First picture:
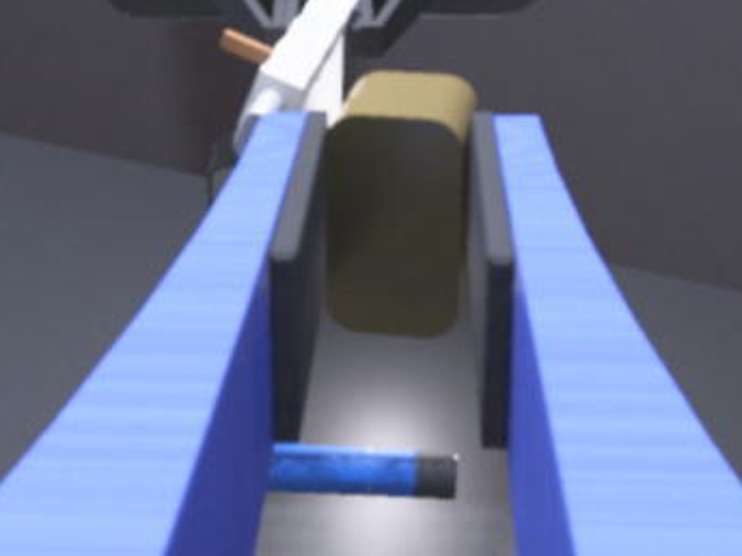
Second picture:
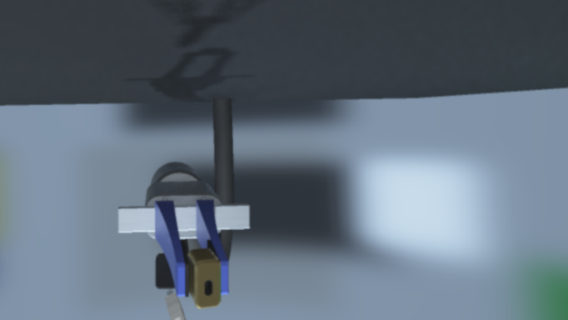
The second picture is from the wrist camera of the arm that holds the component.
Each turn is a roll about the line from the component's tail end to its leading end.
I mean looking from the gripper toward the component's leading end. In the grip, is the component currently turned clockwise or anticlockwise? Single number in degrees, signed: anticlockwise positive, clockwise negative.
22
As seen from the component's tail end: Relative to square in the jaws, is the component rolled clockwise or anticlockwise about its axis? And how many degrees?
anticlockwise, 22°
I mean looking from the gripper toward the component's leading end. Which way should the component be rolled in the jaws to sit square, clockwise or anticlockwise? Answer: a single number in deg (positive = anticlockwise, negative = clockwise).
-22
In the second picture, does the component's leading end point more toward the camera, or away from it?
away
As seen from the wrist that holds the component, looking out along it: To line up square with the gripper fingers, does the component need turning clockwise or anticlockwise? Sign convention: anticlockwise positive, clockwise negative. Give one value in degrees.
-22
